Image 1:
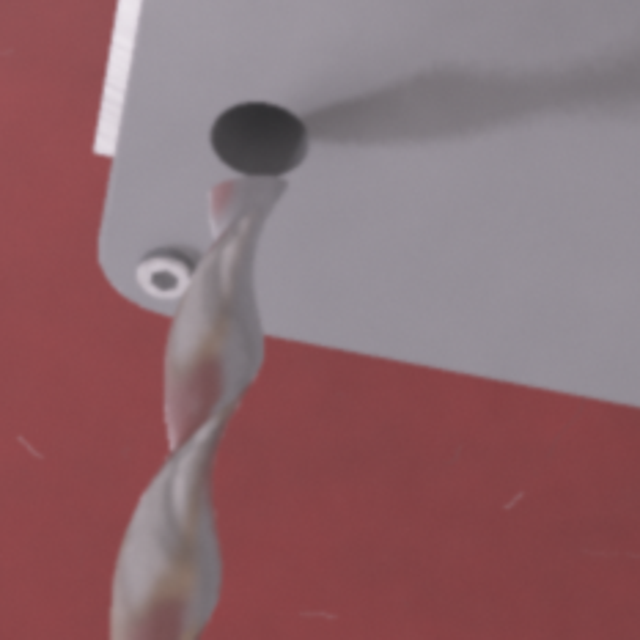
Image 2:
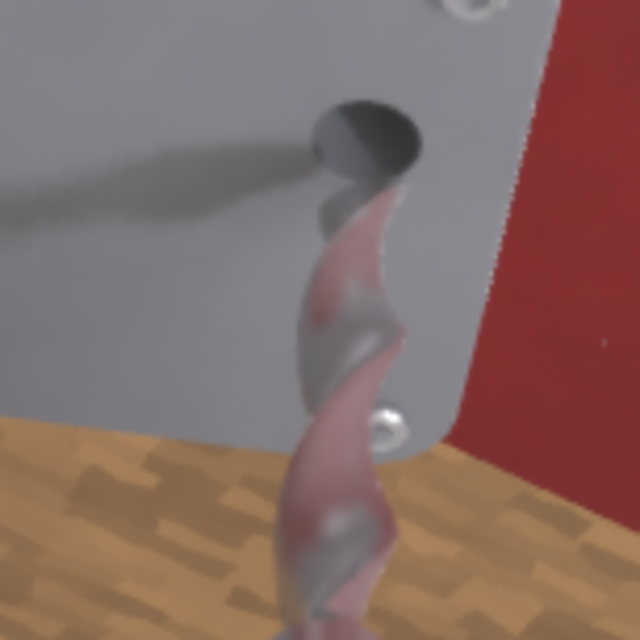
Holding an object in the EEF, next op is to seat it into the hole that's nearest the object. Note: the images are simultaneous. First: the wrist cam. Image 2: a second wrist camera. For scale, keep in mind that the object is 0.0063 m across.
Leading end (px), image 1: (248, 189)
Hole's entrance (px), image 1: (259, 140)
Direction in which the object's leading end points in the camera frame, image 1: [0.12, -0.71, 0.69]
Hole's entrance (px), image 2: (366, 142)
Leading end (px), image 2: (362, 200)
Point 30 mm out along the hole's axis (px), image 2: (313, 532)
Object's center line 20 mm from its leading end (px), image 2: (345, 411)
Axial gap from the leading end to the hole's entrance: 5.3 mm
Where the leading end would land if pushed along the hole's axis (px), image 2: (370, 142)
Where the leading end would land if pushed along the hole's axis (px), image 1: (256, 140)
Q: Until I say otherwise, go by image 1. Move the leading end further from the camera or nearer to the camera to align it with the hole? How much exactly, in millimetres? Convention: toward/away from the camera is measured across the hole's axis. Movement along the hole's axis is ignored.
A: 0.1 mm nearer
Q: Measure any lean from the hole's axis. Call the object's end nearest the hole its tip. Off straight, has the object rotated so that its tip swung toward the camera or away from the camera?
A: Toward the camera
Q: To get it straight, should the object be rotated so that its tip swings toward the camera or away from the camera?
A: Away from the camera
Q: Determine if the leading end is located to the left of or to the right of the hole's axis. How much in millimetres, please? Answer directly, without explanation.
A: 0.3 mm left
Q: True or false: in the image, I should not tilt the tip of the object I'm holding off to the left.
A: False
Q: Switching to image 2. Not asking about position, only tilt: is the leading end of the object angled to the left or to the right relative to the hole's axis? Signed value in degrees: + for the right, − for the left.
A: -1.7
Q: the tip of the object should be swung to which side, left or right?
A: right
